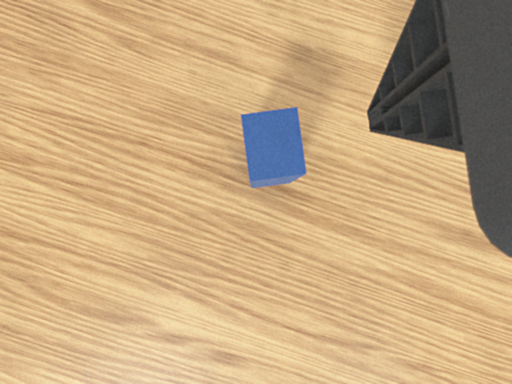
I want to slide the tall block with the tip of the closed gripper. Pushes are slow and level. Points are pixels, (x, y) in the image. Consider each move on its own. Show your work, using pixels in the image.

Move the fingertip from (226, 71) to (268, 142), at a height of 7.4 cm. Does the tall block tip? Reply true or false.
Center of mass: (270, 155)
The push is 7.4 cm up, and the edge of the base is 1.8 cm past the center of mass.
Tipping takes table friction over about 0.2, and most tables have more.
Answer: true

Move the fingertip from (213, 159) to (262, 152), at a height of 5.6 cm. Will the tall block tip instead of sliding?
Center of mass: (270, 155)
The push is 5.6 cm up, and the edge of the base is 1.3 cm past the center of mass.
Tipping takes table friction over about 0.2, and most tables have more.
Answer: Yes.
